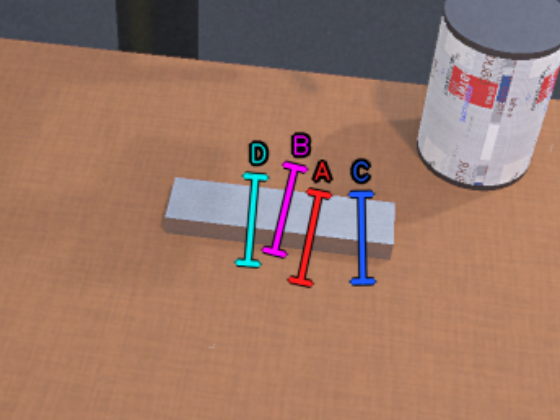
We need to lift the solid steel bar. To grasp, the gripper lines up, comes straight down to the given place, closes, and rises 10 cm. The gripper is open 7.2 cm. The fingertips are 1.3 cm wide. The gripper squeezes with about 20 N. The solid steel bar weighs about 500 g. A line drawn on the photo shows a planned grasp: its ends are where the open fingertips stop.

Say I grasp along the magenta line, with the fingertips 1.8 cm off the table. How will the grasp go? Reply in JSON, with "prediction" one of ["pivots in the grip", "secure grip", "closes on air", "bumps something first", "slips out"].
{"prediction": "closes on air"}
